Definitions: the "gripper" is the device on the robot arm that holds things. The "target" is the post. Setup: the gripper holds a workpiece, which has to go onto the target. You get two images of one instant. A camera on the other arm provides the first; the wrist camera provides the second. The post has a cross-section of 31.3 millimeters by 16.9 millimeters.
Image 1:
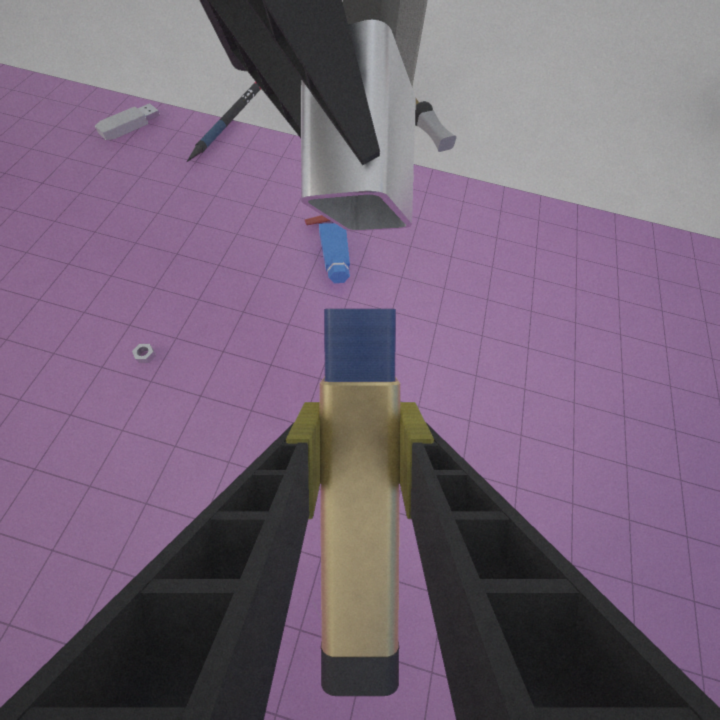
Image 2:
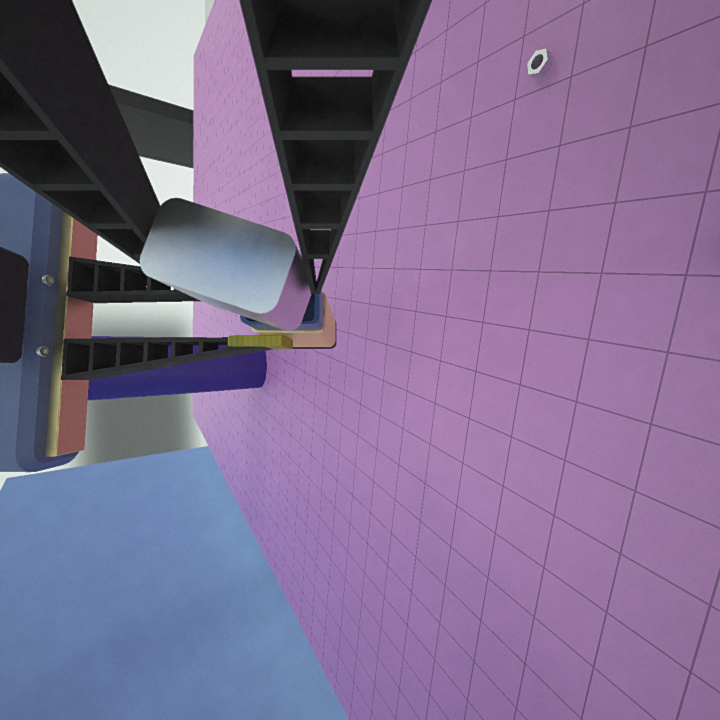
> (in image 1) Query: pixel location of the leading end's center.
(361, 215)

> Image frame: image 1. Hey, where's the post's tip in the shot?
(359, 311)

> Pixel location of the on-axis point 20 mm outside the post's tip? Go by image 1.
(359, 234)

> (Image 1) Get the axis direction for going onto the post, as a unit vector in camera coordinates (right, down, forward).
[0.00, 1.00, 0.08]

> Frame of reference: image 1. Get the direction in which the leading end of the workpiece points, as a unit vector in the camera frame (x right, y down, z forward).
[-0.02, 1.00, 0.09]

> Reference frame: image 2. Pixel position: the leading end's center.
(257, 288)

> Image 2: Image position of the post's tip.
(280, 302)

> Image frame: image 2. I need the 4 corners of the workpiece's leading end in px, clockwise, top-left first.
(219, 243), (317, 276), (297, 334), (197, 300)

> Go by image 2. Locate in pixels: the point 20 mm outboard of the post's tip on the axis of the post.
(267, 290)

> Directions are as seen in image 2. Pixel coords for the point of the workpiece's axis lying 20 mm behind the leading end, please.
(237, 271)

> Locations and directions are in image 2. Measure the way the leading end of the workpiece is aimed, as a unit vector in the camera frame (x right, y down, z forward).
[0.00, 0.07, 1.00]

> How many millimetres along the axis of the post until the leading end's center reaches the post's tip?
24.4 mm

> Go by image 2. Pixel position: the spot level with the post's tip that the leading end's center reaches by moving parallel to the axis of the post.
(274, 303)

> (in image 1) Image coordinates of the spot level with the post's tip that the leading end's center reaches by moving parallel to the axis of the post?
(361, 310)

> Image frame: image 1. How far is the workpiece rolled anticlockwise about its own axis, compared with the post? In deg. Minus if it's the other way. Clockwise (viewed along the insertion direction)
-19

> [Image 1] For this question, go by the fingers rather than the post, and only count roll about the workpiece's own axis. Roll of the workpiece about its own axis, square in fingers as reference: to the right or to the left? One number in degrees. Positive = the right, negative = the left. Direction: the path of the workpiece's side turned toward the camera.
-19

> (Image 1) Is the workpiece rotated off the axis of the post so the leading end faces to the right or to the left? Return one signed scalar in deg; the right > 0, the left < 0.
-1

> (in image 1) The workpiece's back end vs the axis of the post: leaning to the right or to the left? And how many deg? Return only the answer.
1° right

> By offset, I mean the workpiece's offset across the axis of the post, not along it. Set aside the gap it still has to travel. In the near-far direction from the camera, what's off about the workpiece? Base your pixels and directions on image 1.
It's too near the camera.
